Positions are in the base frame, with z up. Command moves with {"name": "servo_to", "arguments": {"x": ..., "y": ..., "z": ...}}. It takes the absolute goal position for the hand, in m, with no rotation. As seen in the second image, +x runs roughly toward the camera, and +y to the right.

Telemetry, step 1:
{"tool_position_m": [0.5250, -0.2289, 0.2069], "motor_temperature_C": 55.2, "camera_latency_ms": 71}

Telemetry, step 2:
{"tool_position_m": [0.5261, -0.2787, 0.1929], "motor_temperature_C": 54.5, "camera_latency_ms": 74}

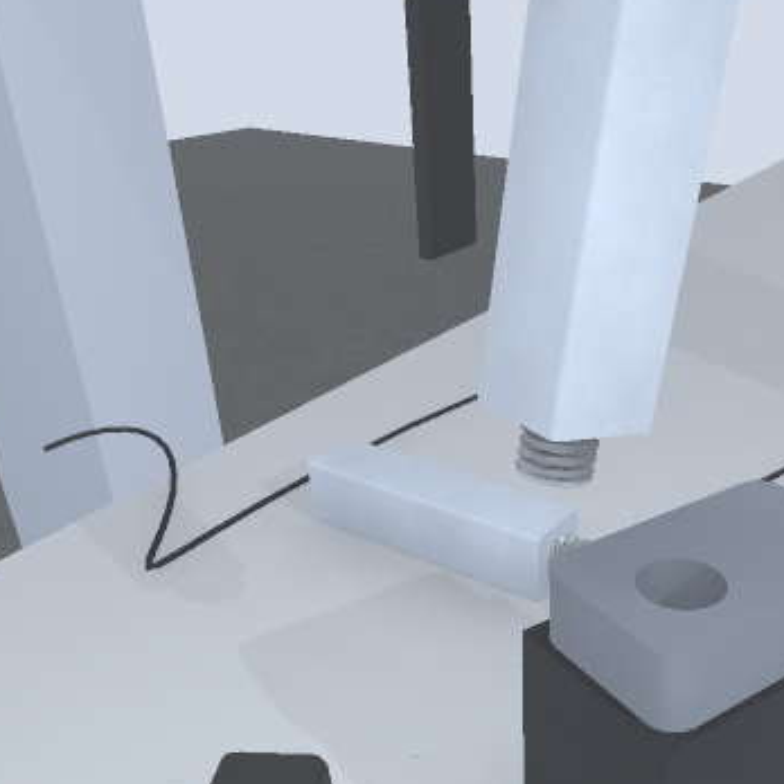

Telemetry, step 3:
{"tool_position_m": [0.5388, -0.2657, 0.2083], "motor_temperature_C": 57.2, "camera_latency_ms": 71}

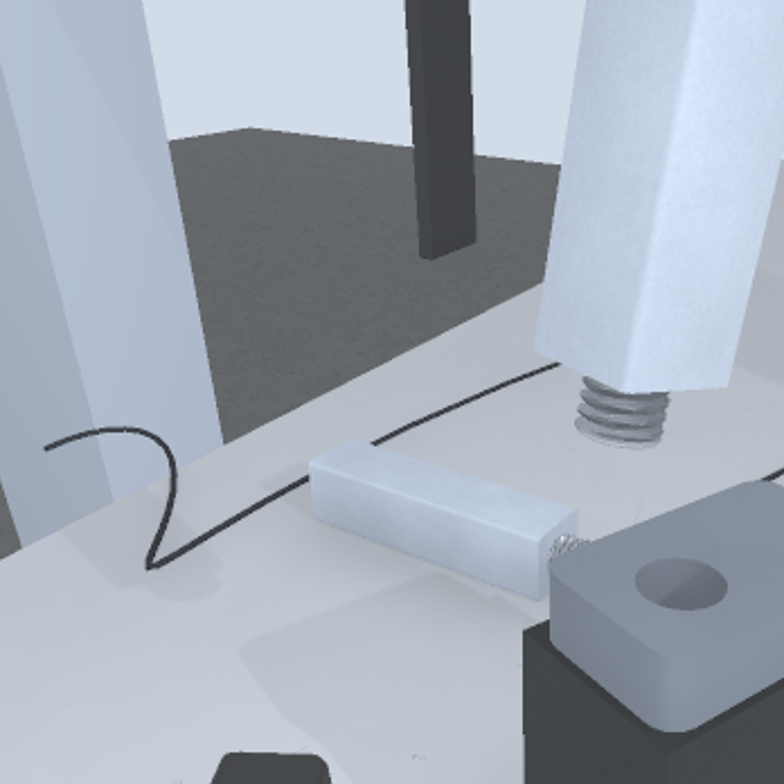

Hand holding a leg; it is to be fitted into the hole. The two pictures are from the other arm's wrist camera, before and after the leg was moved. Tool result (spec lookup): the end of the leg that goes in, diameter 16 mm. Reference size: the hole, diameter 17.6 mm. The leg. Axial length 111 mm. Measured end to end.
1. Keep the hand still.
{"name": "servo_to", "arguments": {"x": 0.5388, "y": -0.2657, "z": 0.2083}}
